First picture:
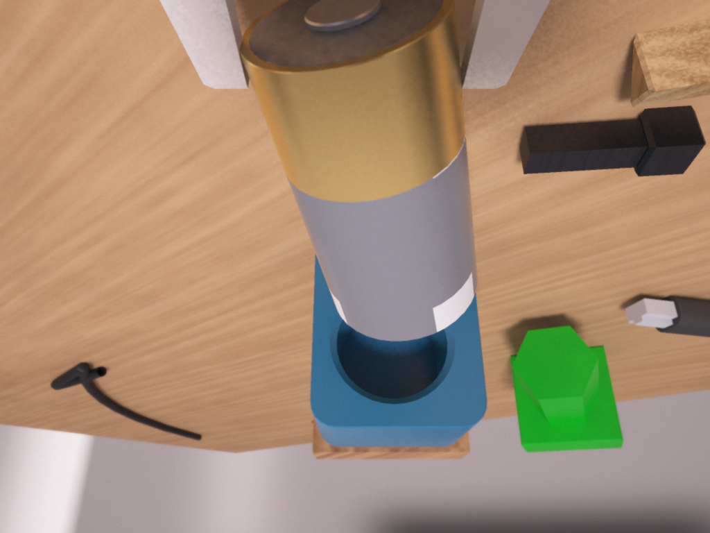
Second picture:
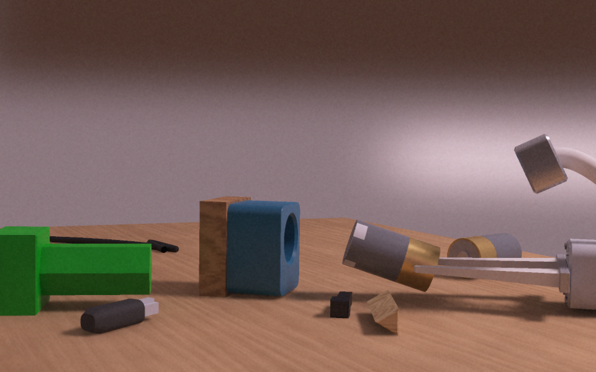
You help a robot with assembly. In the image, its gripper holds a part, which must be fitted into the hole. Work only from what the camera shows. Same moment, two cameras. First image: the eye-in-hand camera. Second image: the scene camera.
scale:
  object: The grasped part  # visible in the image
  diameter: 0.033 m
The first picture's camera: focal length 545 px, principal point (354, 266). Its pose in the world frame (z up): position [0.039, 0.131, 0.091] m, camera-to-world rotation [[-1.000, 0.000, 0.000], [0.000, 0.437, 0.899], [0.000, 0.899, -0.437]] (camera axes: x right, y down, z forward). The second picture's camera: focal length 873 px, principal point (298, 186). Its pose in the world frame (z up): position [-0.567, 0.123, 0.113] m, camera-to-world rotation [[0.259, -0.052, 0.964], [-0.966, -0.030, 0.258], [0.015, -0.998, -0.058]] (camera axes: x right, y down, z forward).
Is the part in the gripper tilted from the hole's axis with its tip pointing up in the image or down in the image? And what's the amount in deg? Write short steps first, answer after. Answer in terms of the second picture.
Tip at (349, 241)
30 mm back along its center line: (390, 255)
If it were straight, that would be at (392, 243)
The difference has a component of 11.9 px down in the image
At about 1.45 px/mm, that's 11.9 / 1.45 = 8.2 mm
Its rear end leans asin(8.2 / 30) = 16° that way, so its tip points up in the image
=> 16° up
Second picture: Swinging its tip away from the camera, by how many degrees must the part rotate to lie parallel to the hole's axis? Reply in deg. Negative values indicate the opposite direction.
15
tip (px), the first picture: (403, 282)
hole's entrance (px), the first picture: (392, 340)
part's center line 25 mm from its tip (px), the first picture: (384, 199)
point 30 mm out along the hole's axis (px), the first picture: (399, 302)
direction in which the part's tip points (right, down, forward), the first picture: [0.21, 0.68, 0.70]
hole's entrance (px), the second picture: (291, 238)
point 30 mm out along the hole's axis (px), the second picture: (332, 240)
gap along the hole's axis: 42.1 mm
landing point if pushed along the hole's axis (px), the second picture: (291, 238)
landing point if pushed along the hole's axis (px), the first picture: (392, 340)
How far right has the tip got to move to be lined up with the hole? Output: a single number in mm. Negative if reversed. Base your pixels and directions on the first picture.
0.0
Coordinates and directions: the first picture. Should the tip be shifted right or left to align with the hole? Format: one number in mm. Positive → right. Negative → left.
0.0
